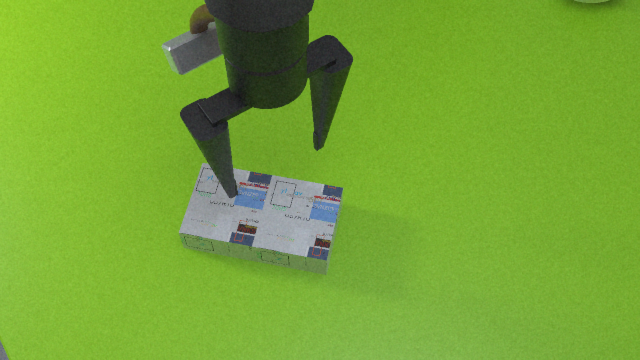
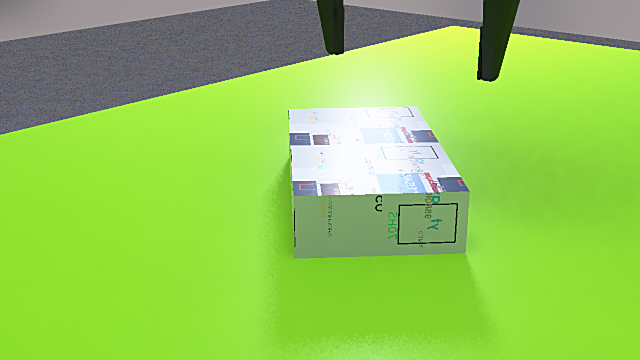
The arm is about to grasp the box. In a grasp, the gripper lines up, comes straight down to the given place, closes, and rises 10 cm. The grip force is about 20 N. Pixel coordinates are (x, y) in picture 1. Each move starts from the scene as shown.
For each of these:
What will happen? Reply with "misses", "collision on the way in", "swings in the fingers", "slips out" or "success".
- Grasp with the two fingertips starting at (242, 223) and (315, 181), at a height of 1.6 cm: collision on the way in
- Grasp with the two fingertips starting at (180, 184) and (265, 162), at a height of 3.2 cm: misses
